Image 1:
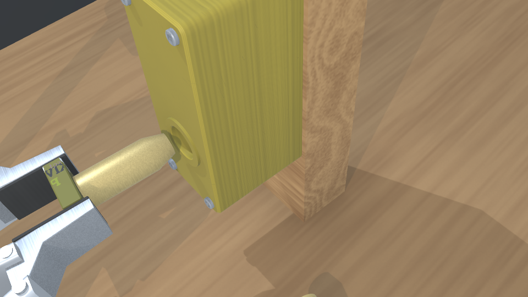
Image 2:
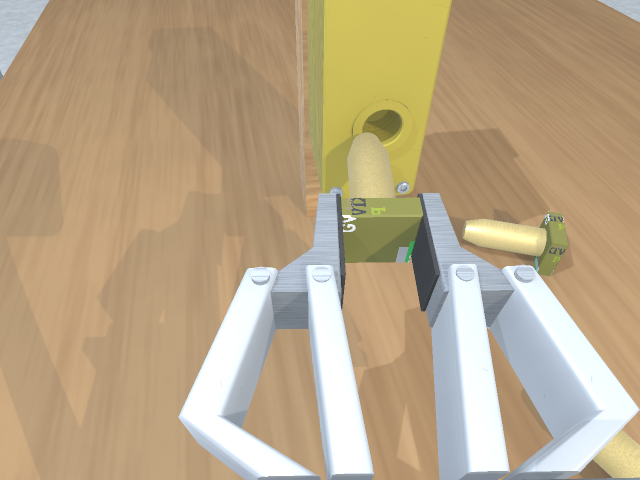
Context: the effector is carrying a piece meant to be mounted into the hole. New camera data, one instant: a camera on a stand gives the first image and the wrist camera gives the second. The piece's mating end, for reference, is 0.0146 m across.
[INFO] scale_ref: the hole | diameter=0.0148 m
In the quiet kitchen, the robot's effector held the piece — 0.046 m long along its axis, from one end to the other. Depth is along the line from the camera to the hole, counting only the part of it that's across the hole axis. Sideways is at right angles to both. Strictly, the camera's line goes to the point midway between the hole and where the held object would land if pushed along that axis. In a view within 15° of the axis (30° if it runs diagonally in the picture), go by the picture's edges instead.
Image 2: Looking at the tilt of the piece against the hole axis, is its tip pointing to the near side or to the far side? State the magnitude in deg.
2° to the near side

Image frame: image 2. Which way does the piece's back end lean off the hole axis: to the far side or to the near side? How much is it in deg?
2° to the far side

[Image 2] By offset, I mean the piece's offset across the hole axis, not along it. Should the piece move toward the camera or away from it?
toward

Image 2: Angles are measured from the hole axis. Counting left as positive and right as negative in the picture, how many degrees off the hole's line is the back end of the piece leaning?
8°

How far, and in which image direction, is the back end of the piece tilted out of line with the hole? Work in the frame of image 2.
8° to the left

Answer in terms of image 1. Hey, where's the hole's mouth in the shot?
(181, 143)

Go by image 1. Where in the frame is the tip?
(169, 143)

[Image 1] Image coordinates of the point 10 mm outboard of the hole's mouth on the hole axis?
(160, 156)

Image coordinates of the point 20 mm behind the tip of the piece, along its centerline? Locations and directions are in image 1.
(125, 168)

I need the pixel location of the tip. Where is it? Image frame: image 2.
(365, 143)

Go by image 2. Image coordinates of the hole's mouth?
(382, 128)

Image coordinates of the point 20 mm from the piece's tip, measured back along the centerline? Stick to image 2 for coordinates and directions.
(370, 181)

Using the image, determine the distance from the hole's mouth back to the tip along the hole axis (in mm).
2

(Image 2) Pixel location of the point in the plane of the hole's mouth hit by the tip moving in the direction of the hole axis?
(364, 139)

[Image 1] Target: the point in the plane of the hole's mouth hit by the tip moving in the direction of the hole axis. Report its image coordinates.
(174, 140)

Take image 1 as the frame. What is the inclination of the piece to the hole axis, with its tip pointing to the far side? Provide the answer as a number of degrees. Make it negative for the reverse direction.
-8

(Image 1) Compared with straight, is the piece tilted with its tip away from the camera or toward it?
It's tilted with its tip toward the camera.

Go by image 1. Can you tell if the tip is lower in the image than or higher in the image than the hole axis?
Higher

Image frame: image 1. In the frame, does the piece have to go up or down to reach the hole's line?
It has to go down in the frame.

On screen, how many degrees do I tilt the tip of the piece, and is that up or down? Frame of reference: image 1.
2°, up

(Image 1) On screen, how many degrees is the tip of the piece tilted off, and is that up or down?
2°, down
